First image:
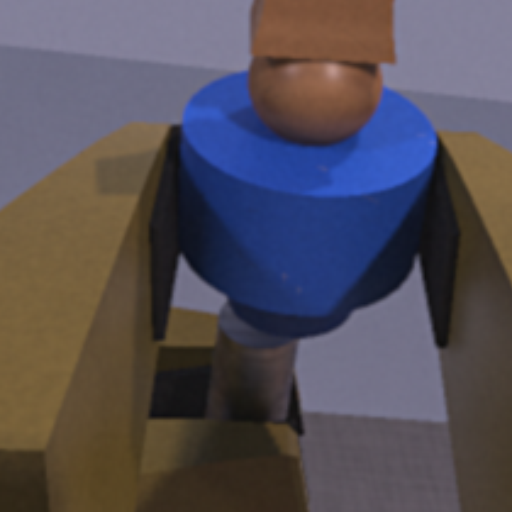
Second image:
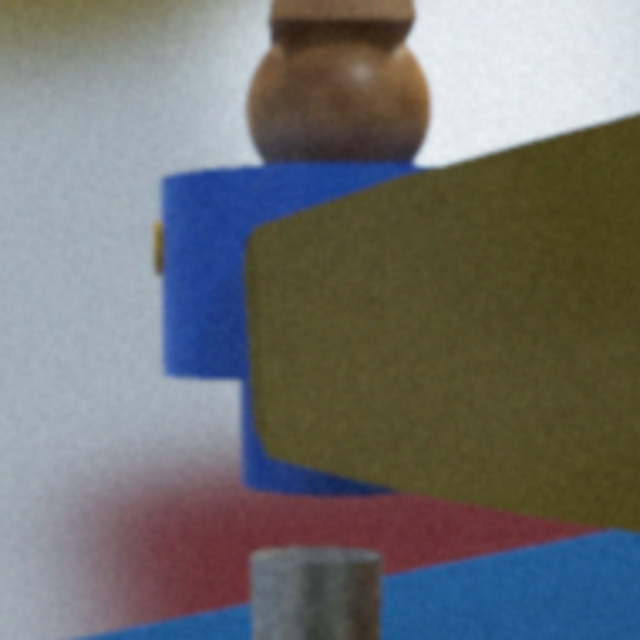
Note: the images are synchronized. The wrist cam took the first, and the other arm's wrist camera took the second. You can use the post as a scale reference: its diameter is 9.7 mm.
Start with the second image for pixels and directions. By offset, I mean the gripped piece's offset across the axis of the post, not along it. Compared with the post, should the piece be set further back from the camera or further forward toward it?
Further forward

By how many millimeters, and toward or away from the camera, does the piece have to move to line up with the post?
2.8 mm toward the camera.

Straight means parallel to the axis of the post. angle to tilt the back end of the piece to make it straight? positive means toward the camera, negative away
-2°

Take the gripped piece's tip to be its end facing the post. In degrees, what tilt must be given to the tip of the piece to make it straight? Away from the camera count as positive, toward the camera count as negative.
-2°

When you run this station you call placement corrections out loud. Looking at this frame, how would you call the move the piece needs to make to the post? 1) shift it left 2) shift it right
1
